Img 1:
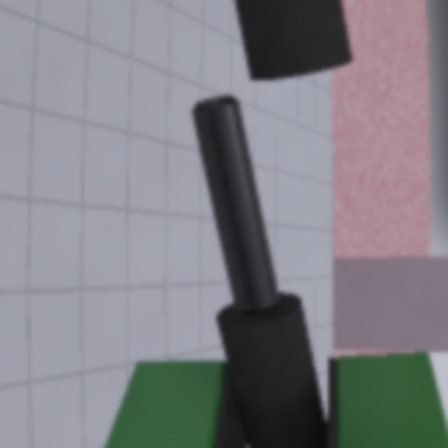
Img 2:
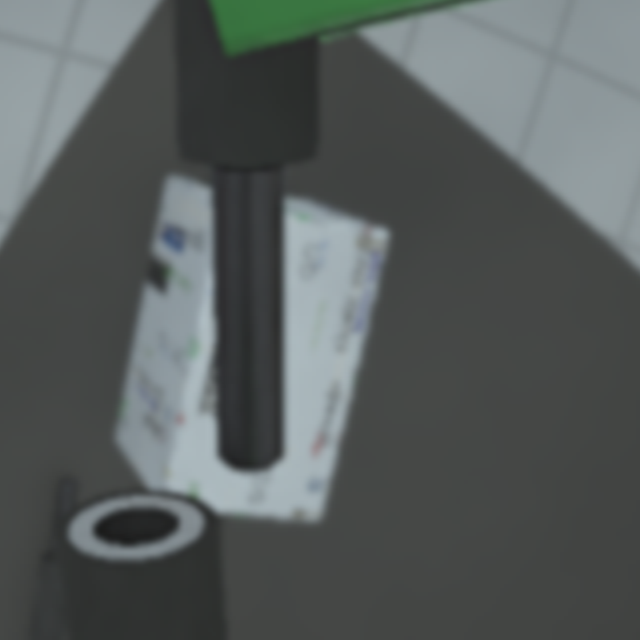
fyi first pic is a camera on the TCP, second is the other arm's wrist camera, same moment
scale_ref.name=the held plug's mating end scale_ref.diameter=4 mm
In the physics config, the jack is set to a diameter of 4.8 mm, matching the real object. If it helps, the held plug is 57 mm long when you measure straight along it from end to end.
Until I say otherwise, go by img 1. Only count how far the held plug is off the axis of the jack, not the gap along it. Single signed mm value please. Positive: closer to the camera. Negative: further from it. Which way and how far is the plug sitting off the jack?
5
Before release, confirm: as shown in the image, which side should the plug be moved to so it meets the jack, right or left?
Right
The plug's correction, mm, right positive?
8 mm
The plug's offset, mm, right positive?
-8 mm
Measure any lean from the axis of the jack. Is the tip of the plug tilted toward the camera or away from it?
away
